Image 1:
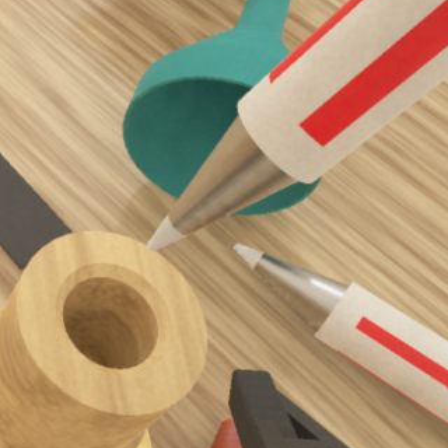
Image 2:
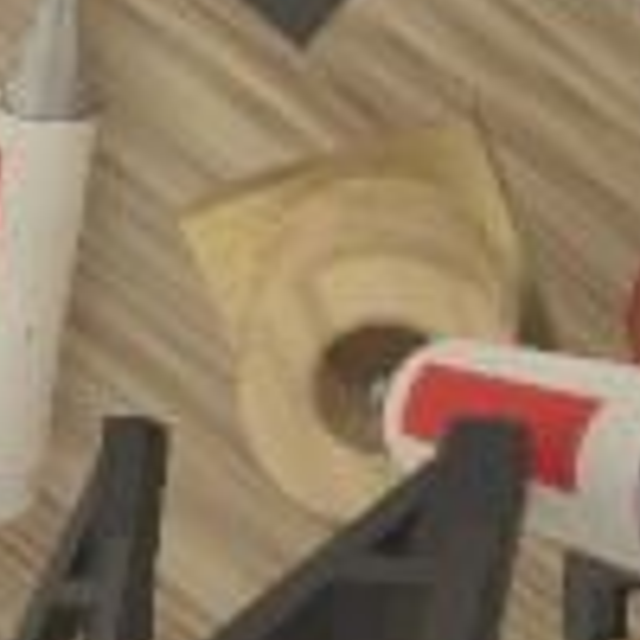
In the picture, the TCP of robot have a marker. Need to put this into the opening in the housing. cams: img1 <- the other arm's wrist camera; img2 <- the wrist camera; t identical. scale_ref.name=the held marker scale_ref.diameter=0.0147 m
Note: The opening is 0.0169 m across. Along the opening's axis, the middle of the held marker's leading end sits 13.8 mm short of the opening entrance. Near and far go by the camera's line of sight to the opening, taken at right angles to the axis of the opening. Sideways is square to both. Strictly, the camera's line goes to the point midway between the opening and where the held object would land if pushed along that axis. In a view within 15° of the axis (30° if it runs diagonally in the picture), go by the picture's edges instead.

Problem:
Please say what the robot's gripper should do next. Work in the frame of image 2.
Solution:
Tilt the marker's tail end 17 degrees left and 14 degrees to the far side, pivoting on its leading end. Move the marker 5.1 mm to the far side. Then slide it straight in.
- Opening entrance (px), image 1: (114, 316)
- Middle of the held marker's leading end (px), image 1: (150, 247)
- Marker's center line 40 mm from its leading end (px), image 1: (364, 66)
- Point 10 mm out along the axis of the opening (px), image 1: (138, 287)
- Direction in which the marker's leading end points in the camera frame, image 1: [-0.60, 0.58, 0.55]
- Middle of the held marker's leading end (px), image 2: (378, 391)
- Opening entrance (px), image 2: (381, 393)
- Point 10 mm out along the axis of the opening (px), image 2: (382, 422)
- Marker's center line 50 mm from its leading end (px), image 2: (551, 441)
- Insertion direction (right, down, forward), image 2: [-0.15, -0.18, 0.97]
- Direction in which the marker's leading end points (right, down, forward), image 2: [-0.43, 0.05, 0.90]
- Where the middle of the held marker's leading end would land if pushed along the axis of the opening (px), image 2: (378, 353)
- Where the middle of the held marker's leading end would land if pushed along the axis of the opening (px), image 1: (117, 290)
